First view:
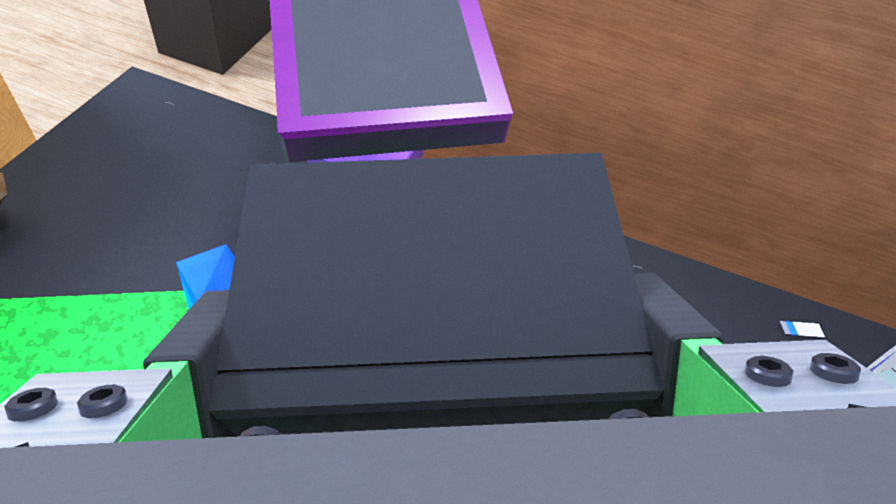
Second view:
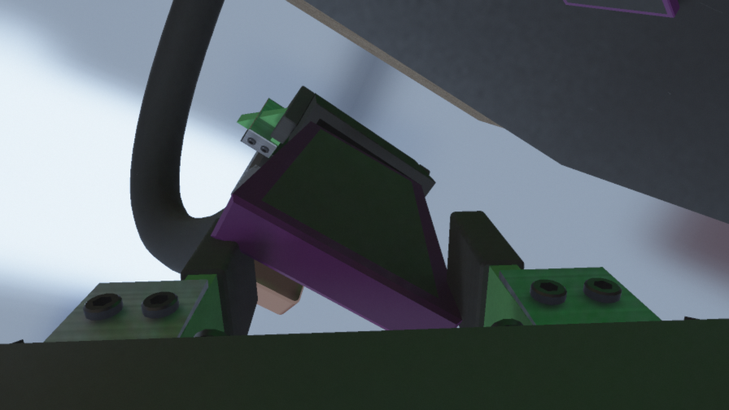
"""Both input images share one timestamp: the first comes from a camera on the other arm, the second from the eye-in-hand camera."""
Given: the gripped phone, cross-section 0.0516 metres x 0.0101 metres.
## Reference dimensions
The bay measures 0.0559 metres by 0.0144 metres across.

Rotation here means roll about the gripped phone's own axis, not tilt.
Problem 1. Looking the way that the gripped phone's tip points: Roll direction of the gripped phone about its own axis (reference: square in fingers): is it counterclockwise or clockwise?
clockwise

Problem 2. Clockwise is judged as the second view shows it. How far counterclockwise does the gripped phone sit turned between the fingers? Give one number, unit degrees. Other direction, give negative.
-31

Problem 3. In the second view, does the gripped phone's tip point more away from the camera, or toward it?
away
